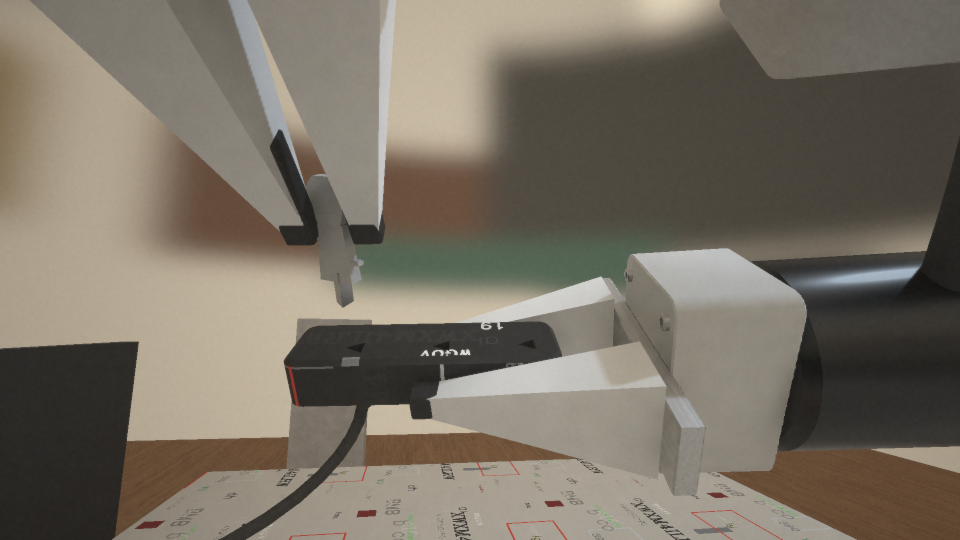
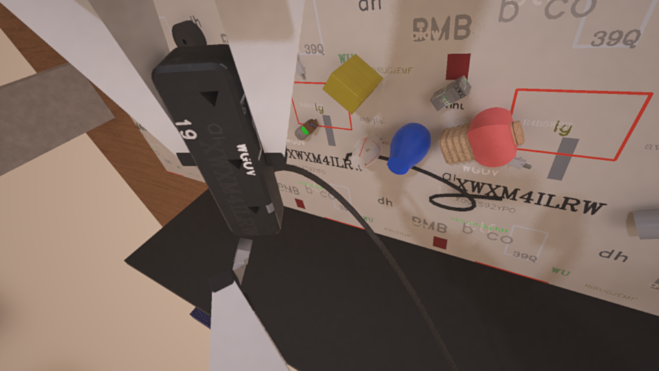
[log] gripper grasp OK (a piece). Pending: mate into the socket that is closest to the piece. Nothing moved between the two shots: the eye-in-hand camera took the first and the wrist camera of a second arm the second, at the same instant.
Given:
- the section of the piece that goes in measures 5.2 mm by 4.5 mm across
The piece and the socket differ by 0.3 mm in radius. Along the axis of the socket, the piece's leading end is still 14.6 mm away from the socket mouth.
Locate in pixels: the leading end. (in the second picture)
[245, 240]
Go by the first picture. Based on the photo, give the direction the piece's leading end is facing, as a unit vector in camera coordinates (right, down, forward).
[0.01, 0.93, 0.36]
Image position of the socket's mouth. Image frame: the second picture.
[254, 209]
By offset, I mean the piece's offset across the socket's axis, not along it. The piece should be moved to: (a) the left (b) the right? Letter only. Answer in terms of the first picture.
b
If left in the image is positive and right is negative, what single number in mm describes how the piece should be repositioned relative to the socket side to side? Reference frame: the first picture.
-2.1 mm
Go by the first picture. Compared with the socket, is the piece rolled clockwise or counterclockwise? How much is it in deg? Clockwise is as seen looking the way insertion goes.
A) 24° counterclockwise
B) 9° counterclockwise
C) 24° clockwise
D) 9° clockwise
C
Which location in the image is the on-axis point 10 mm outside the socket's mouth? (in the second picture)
[250, 227]
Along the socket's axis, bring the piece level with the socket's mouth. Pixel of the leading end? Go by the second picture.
[252, 213]
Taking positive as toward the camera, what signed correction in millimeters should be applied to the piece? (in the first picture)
+2.5 mm
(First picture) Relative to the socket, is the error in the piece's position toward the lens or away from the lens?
Away from the lens
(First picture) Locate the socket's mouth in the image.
[357, 347]
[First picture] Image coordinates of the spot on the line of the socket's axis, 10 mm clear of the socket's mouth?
[353, 319]
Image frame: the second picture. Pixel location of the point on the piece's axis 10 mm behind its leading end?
[240, 262]
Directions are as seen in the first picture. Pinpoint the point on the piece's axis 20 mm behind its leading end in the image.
[335, 241]
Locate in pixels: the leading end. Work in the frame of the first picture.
[344, 303]
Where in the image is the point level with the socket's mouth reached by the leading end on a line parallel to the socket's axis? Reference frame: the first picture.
[350, 344]
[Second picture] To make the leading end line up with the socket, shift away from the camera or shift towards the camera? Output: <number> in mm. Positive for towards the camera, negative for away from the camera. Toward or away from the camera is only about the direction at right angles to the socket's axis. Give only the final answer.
3.2
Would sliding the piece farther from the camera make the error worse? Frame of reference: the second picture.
Yes
